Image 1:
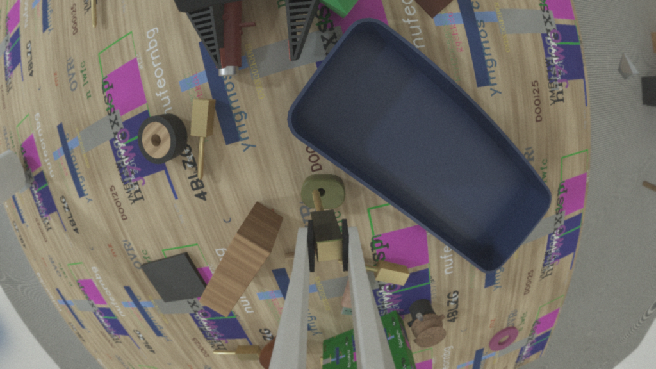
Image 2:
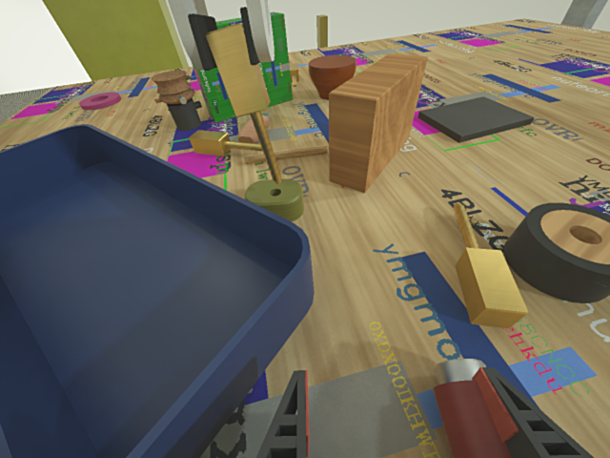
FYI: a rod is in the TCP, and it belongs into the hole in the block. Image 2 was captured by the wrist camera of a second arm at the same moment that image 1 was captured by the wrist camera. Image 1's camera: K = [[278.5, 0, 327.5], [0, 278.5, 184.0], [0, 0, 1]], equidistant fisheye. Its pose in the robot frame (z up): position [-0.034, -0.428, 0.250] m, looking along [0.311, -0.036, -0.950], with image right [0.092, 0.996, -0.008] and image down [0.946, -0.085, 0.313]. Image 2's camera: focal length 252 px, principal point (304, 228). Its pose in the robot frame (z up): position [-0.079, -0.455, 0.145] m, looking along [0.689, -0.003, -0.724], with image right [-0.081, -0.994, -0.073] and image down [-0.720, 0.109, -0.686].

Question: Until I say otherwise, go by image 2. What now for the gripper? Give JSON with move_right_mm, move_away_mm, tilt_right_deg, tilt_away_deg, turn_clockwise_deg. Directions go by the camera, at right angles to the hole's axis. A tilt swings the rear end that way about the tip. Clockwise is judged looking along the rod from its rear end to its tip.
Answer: {"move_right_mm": -2.7, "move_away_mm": 5.1, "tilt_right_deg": 7, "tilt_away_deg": -10, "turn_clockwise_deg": 0}
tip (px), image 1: (315, 191)
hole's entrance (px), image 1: (320, 192)
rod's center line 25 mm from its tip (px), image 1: (319, 210)
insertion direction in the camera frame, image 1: [0.01, -0.31, 0.95]
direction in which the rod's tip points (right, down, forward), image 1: [-0.16, -0.45, 0.88]
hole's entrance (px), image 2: (275, 192)
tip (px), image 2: (278, 182)
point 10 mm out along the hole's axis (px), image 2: (272, 177)
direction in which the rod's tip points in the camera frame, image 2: [0.23, 0.77, 0.59]
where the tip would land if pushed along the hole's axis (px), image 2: (281, 197)
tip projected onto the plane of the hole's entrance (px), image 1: (315, 186)
